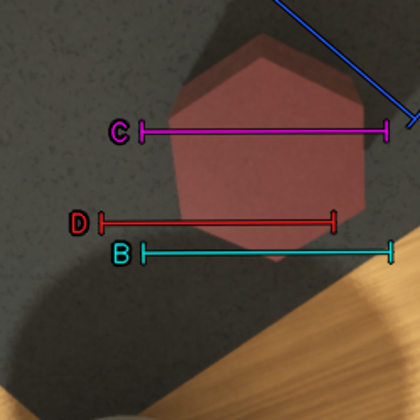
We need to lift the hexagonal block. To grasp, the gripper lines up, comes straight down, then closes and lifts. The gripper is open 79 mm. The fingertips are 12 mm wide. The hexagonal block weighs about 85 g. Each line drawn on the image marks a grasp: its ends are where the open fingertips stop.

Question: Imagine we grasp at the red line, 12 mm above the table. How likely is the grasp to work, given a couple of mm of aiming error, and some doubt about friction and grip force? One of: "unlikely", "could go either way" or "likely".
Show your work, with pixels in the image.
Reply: Open fingertips: (101, 223) and (333, 222)
Way in: clear.
The fingers overlap it by 23 mm from their tips.
They meet a corner or a slope.
That's too steep for friction to hold.
Answer: unlikely
